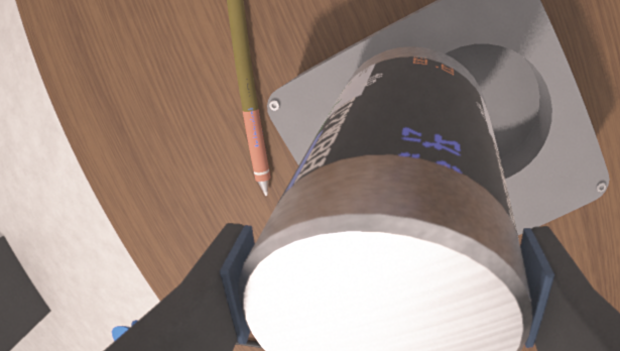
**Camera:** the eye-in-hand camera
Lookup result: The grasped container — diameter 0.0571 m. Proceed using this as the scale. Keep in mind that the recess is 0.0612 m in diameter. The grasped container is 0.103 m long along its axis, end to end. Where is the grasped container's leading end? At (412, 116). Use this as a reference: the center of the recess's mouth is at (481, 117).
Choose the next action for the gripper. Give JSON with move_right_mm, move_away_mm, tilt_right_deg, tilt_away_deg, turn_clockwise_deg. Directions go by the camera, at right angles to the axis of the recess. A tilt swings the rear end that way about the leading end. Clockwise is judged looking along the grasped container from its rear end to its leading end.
{"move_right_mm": 27.5, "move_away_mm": 6.0, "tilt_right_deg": 1, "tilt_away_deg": -7, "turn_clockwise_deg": 0}
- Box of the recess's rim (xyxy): [408, 44, 552, 183]
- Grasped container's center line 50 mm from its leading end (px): (402, 187)
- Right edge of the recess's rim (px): (552, 111)
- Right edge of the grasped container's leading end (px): (480, 111)
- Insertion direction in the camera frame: [0.13, -0.28, 0.95]
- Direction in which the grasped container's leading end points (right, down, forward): [0.13, -0.40, 0.91]
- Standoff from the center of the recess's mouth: 11.6 mm
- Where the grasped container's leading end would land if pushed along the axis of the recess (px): (414, 108)
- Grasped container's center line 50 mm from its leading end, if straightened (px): (402, 169)
